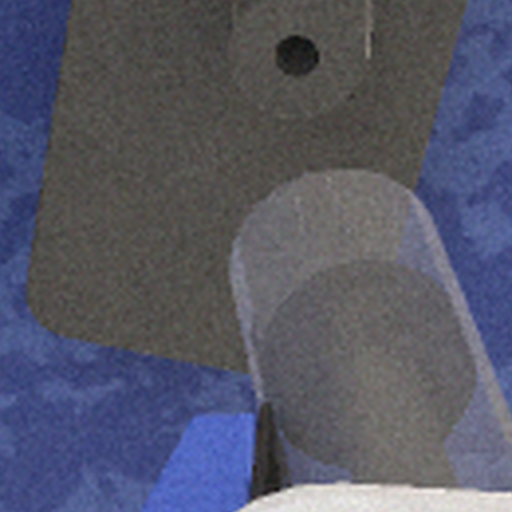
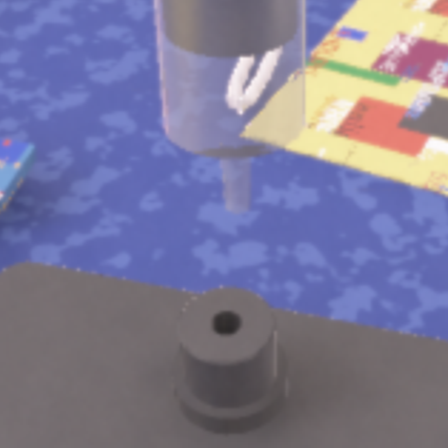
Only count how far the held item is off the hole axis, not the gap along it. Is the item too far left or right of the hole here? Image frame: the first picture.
right
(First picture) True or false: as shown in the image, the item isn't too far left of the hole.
True
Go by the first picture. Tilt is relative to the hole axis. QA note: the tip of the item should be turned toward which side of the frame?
Right
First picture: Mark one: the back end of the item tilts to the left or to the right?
right
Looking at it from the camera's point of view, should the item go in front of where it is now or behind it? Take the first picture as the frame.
front
